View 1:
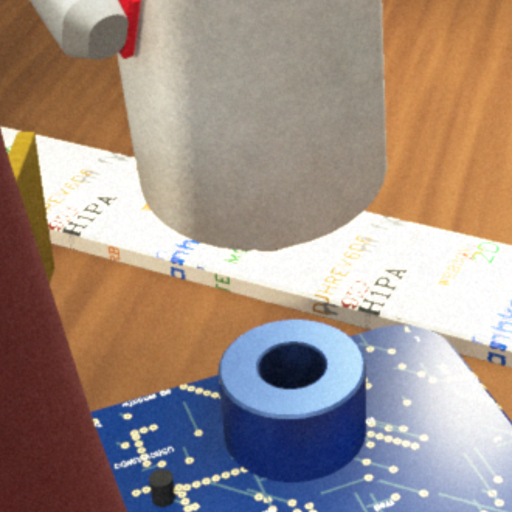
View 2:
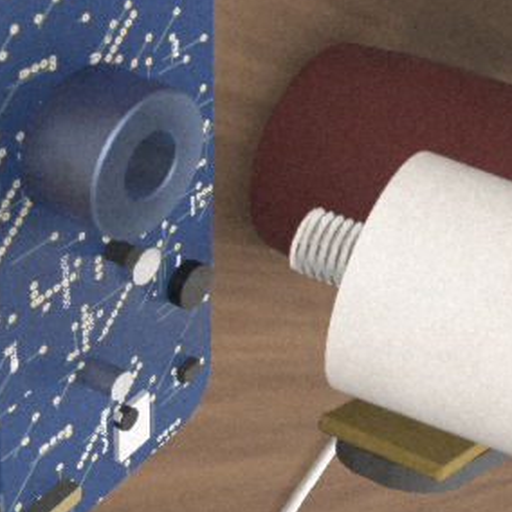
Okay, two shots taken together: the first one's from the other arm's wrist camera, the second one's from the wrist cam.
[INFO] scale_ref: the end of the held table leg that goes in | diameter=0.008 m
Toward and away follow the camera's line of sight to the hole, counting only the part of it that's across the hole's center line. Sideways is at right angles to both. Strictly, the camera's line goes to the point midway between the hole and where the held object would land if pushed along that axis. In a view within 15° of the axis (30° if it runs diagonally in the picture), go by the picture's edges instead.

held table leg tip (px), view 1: [269, 231]
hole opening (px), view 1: [291, 364]
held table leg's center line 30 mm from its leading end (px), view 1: [249, 25]
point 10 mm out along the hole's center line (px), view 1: [288, 305]
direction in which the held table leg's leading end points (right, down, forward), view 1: [0.04, 0.75, 0.66]
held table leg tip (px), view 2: [305, 238]
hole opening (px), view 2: [152, 165]
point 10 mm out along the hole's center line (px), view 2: [216, 191]
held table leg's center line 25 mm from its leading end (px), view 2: [497, 309]
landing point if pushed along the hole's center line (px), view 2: [156, 177]
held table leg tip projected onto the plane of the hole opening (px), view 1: [278, 372]
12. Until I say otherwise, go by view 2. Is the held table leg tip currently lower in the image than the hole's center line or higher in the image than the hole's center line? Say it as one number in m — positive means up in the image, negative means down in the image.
-0.0012
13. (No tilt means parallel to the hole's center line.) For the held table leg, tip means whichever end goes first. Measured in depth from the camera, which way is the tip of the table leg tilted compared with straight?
Toward the camera
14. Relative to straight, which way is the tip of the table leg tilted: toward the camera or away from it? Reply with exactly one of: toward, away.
toward
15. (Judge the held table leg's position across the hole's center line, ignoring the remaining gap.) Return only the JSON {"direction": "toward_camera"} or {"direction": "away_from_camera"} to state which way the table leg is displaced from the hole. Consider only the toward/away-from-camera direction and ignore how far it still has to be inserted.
{"direction": "away_from_camera"}
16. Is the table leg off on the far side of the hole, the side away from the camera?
Yes
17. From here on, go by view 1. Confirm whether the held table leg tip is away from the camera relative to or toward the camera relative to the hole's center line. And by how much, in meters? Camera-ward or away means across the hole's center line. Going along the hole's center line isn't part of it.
toward, 0.0013 m
